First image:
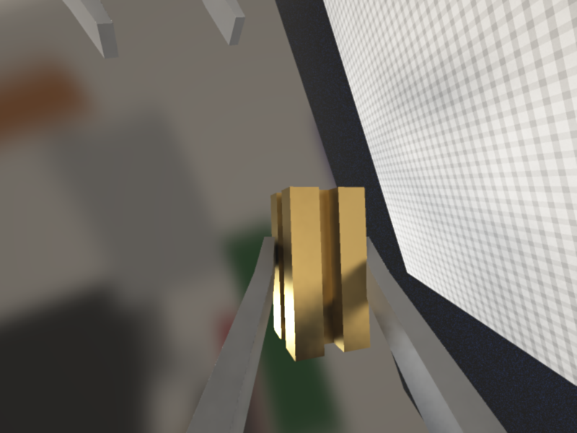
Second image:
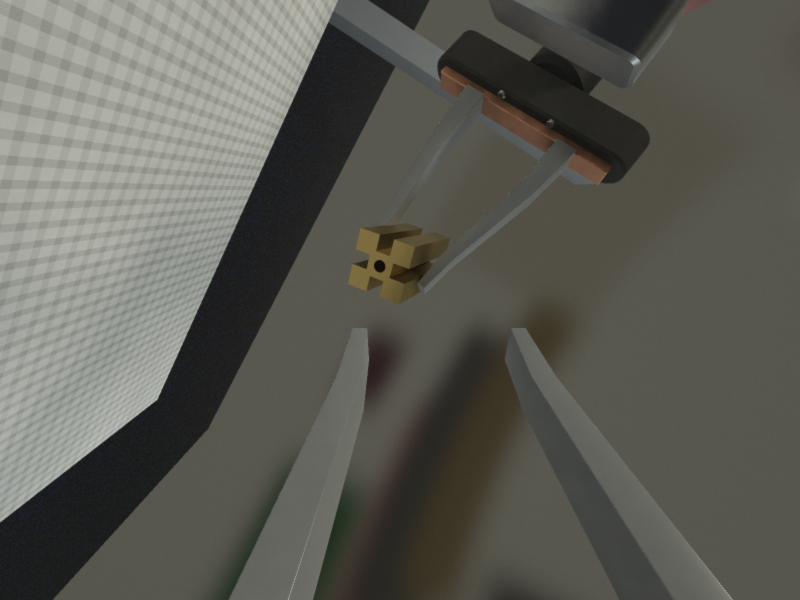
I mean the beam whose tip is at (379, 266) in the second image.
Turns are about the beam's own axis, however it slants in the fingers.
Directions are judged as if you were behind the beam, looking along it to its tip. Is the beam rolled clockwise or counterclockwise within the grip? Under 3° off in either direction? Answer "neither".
clockwise

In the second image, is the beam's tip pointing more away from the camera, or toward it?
toward
